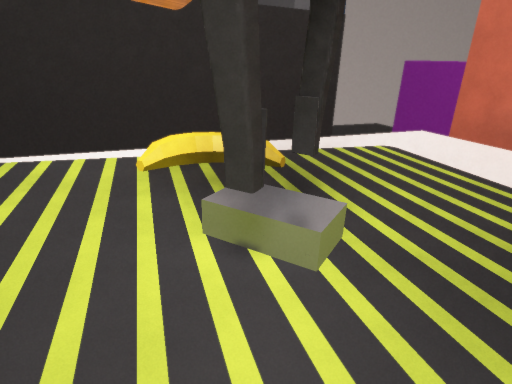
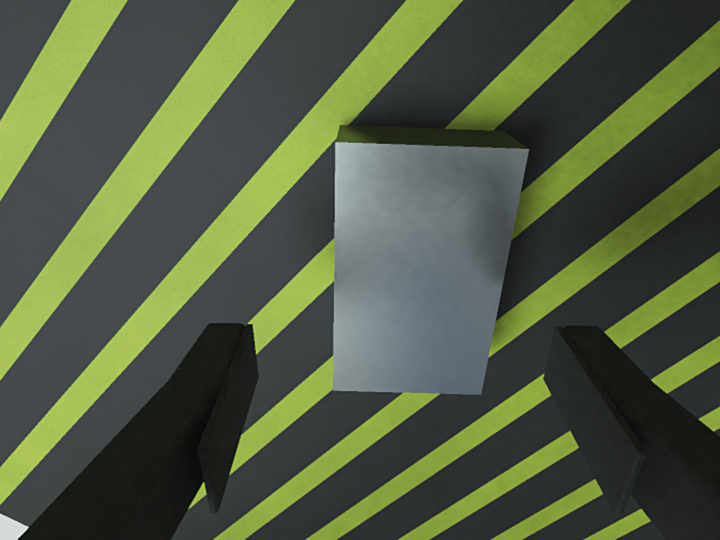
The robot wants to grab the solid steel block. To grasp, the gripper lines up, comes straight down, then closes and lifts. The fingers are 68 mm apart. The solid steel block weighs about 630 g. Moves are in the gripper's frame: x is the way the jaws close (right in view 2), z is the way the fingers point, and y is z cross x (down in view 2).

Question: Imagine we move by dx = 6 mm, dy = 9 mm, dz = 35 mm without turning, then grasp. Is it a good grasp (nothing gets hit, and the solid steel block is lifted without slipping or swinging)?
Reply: Yes.
